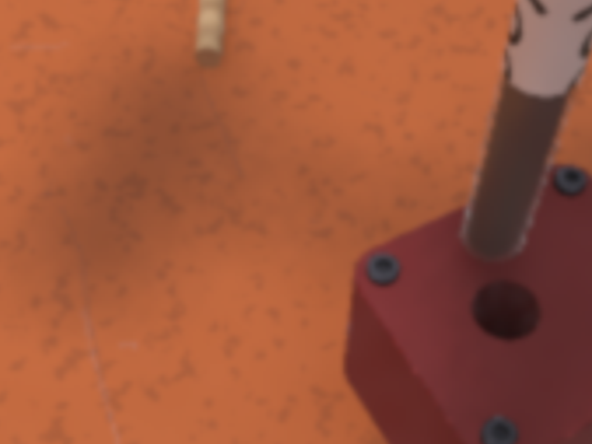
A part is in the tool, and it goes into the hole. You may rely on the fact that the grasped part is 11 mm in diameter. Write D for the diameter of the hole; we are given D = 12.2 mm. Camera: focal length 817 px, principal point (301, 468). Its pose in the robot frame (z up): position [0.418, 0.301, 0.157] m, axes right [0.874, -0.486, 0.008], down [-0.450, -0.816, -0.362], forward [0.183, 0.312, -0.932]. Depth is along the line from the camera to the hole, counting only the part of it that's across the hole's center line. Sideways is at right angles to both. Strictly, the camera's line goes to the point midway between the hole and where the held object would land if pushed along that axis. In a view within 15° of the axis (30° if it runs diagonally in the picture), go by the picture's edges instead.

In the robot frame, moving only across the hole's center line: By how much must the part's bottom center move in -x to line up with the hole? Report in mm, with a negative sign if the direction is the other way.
4.7

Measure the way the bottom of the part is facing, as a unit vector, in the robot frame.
[0.02, -0.04, -1.00]

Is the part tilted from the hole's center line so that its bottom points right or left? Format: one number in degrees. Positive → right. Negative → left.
2.3

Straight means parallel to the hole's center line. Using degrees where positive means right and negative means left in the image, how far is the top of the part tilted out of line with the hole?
-2.3°

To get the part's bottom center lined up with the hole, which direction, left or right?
Right

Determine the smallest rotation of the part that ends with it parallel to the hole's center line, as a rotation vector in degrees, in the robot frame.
[2, 1, 0]

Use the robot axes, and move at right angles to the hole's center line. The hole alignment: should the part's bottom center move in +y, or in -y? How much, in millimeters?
12.4 mm -y

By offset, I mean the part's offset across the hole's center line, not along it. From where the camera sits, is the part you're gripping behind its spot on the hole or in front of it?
Behind

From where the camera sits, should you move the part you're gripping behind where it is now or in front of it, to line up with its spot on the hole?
In front

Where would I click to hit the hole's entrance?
(506, 309)

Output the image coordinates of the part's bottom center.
(491, 240)

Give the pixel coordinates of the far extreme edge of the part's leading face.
(499, 219)

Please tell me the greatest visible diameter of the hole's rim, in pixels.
71

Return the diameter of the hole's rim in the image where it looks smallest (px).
59

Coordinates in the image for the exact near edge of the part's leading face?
(482, 261)

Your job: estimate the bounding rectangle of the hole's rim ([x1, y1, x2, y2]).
[471, 280, 541, 340]

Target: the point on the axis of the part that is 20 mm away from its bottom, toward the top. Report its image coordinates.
(515, 157)

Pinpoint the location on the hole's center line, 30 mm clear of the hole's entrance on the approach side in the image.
(558, 193)

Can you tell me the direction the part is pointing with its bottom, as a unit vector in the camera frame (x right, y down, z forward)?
[0.03, 0.38, 0.92]

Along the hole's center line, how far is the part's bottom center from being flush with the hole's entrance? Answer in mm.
2.1 mm

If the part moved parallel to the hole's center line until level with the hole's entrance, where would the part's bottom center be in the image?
(488, 247)

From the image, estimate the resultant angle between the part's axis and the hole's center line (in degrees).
2.3
